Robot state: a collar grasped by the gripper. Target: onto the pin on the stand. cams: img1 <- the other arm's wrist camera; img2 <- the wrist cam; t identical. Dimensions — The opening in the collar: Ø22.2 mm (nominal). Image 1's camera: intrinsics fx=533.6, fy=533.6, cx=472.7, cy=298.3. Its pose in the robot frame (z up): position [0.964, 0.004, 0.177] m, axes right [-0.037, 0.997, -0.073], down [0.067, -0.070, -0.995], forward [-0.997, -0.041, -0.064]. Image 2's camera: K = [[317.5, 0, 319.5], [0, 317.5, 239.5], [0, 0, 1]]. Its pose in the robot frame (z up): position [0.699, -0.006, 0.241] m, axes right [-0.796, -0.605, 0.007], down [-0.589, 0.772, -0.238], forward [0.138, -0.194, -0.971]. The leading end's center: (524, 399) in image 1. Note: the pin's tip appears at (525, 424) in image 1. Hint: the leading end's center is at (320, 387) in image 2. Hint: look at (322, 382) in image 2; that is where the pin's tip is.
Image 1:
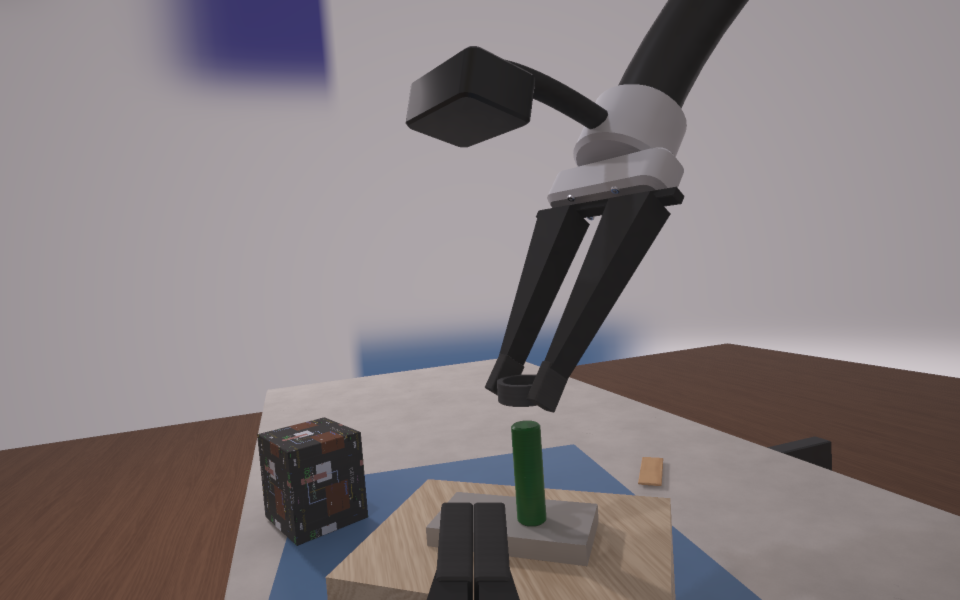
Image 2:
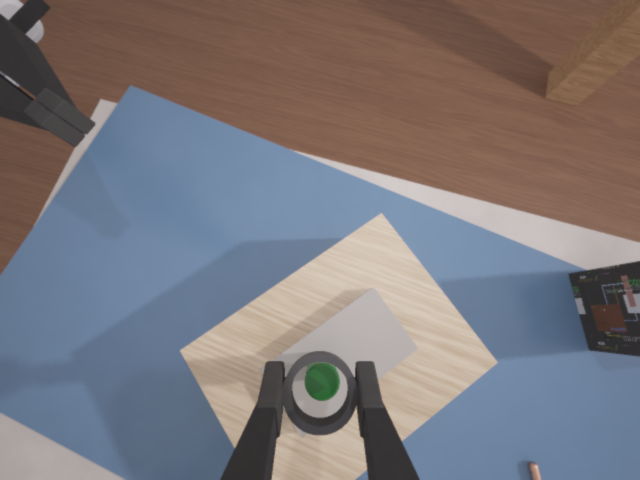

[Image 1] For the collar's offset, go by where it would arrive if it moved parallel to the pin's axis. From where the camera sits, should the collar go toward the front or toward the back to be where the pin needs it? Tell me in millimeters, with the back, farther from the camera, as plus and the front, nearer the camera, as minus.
+1.2 mm
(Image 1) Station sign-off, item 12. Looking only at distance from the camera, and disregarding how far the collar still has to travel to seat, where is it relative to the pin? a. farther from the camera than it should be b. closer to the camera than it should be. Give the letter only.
b
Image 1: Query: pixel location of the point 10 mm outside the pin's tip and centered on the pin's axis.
(524, 406)
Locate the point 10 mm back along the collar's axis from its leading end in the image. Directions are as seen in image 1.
(523, 381)
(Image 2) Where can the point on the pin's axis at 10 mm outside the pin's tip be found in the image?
(322, 386)
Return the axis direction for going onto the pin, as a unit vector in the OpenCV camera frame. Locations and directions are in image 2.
[-0.01, 0.24, 0.97]
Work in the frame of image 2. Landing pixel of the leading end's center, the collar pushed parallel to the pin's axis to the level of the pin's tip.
(319, 380)
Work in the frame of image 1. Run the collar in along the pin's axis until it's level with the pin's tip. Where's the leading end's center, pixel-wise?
(526, 424)
